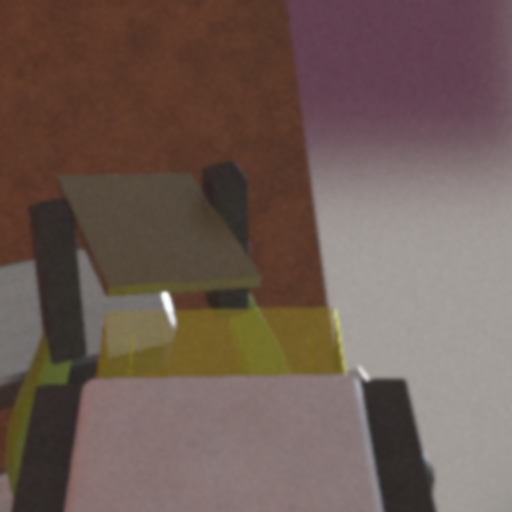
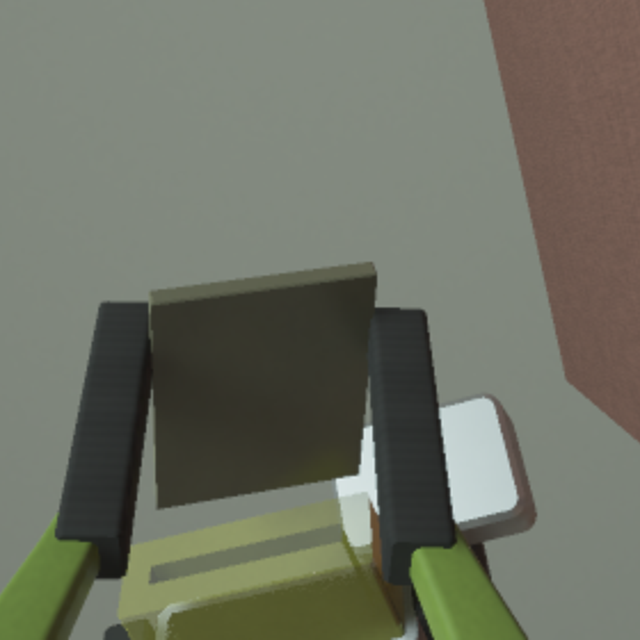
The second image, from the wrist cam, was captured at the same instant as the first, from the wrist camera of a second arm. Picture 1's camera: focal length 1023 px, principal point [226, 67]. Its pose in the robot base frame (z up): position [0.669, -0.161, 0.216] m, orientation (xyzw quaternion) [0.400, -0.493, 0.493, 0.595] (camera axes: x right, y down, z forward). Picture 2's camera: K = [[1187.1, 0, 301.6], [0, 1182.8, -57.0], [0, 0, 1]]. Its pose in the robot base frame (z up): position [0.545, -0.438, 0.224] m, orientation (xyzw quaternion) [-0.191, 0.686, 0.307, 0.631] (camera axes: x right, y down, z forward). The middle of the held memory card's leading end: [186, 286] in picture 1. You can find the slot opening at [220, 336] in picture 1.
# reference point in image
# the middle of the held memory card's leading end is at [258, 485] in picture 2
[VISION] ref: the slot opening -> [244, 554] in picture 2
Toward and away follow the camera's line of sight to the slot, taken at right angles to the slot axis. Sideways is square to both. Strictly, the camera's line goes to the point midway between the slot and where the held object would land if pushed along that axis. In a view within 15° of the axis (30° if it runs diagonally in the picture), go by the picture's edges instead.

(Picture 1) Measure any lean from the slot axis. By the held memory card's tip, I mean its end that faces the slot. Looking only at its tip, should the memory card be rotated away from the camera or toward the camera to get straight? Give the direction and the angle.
Away from the camera, 3°
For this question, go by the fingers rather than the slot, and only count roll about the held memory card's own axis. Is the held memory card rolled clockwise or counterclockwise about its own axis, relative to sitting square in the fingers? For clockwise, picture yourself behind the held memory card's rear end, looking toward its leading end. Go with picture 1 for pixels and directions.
Counterclockwise
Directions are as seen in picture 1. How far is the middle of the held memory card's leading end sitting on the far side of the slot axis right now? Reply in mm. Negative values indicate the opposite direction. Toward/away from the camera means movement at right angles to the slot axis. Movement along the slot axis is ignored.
-1.1
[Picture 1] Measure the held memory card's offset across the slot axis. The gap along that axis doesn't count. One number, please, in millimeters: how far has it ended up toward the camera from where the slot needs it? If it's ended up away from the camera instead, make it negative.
+1.1 mm
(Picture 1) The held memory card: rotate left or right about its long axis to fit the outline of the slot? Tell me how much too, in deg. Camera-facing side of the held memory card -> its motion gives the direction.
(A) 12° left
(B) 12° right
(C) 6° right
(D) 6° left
A
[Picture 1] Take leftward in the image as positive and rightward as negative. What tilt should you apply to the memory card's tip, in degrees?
20°
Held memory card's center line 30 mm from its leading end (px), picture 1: [127, 184]
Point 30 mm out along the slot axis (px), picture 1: [218, 208]
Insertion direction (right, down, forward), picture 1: [0.02, 0.47, -0.88]
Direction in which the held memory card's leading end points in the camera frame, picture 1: [0.37, 0.40, -0.84]
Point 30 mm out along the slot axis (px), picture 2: [152, 378]
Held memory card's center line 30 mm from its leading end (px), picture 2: [264, 295]
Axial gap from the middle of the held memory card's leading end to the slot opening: 9.2 mm
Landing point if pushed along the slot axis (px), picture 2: [283, 536]
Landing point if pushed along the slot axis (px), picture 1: [184, 330]
